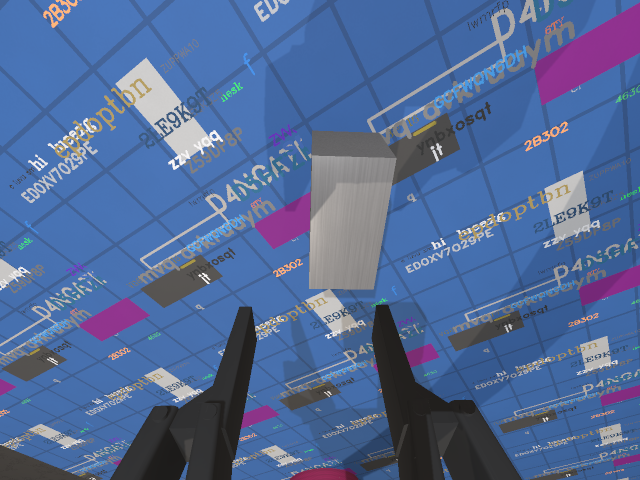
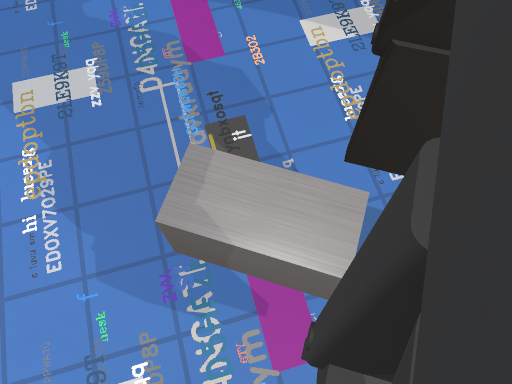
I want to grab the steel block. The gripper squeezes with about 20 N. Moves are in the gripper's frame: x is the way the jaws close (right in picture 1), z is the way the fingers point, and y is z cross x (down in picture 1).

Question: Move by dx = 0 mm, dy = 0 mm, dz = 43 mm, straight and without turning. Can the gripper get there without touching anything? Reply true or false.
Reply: false

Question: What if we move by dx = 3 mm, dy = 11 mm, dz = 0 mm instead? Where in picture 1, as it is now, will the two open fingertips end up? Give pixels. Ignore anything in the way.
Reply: (264, 340) and (378, 338)

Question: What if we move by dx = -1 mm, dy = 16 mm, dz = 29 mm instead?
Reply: (264, 304) and (361, 303)

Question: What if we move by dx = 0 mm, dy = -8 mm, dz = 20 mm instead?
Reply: (258, 282) and (368, 281)

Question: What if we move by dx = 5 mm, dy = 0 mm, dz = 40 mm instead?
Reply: (274, 269) and (371, 268)
